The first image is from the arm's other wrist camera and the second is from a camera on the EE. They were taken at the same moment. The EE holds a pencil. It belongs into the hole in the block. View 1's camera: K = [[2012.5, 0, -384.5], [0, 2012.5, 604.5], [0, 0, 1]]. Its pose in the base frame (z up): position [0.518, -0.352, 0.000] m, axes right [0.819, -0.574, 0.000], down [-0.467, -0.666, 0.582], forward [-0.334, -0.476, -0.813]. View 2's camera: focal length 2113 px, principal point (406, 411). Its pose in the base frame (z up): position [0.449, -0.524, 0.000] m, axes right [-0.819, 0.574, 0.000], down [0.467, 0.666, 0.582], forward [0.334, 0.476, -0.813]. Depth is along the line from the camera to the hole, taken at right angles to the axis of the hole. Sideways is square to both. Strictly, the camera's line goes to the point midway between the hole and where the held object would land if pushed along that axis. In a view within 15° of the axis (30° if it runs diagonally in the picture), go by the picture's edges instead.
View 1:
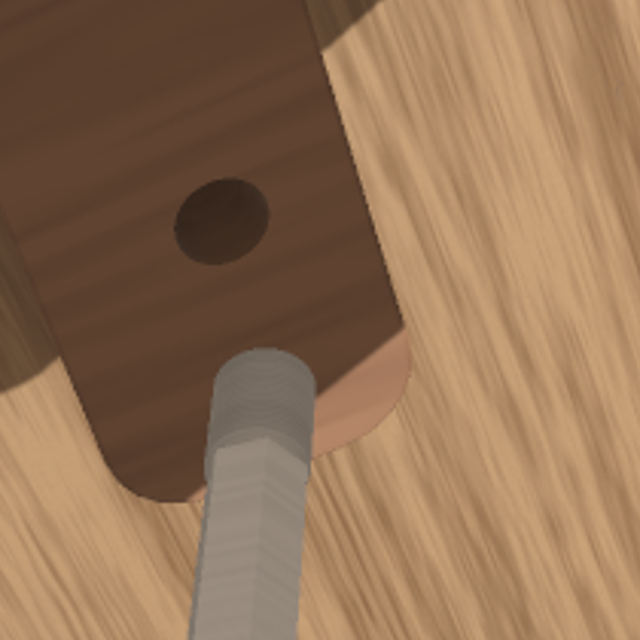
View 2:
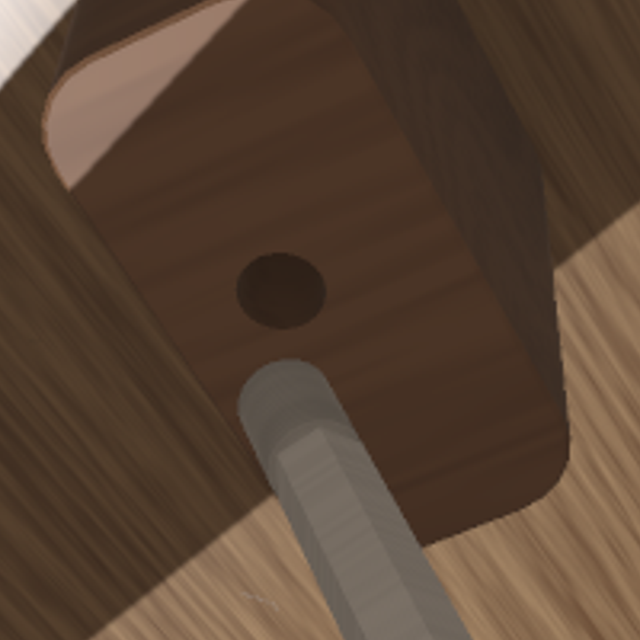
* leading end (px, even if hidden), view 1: (265, 382)
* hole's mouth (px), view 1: (221, 222)
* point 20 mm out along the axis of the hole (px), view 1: (282, 328)
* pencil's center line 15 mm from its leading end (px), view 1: (254, 495)
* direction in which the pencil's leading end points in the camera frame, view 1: [0.28, -0.65, 0.71]
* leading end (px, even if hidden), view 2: (281, 396)
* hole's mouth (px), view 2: (281, 291)
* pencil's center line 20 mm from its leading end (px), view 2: (344, 517)
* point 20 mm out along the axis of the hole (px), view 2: (269, 418)
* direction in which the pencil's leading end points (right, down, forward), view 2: [-0.28, -0.46, 0.84]
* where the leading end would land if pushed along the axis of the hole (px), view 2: (293, 256)
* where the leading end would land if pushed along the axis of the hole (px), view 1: (200, 260)
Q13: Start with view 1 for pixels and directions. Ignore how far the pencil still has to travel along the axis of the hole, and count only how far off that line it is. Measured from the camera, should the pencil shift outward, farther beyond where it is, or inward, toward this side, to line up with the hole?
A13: Inward
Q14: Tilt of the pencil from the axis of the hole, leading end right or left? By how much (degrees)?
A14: 17° right
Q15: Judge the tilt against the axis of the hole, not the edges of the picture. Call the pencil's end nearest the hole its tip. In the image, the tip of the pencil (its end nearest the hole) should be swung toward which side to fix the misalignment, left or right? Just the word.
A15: left
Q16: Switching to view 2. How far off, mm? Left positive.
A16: -0.9 mm
